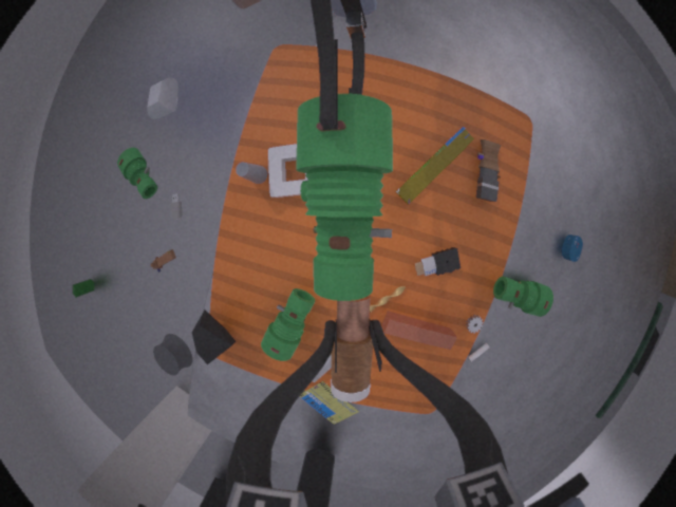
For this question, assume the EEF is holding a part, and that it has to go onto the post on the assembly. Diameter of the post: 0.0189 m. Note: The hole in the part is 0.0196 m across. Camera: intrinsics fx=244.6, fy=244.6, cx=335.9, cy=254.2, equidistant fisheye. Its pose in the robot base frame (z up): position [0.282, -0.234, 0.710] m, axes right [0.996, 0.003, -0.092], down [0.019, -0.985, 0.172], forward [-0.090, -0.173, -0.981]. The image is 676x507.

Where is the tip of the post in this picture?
(353, 295)
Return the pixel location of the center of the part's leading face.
(343, 289)
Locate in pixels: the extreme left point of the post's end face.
(336, 295)
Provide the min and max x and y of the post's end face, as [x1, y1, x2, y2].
[336, 289, 370, 301]
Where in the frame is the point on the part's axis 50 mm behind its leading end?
(344, 189)
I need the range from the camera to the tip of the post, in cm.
13.7 cm
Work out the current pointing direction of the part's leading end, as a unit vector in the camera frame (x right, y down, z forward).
[-0.01, 0.97, 0.23]
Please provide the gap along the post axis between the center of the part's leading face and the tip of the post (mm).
6.9 mm
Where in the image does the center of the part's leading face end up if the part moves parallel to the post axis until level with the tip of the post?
(343, 301)
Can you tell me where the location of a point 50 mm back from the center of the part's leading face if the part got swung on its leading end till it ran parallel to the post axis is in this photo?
(343, 189)
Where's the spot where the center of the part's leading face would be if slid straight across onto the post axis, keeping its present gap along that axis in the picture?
(353, 283)
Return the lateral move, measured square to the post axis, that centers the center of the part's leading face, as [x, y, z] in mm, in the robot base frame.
[5.2, 0.2, -10.1]
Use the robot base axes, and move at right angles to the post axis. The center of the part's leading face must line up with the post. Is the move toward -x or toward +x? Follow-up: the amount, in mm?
+x, 5.2 mm
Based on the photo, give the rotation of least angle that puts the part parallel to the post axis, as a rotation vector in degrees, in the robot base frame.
[-2, 0, 0]
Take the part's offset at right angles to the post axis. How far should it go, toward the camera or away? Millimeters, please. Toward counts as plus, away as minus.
-9.9 mm
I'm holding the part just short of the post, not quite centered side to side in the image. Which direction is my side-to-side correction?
Rightward.
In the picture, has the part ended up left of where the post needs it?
Yes
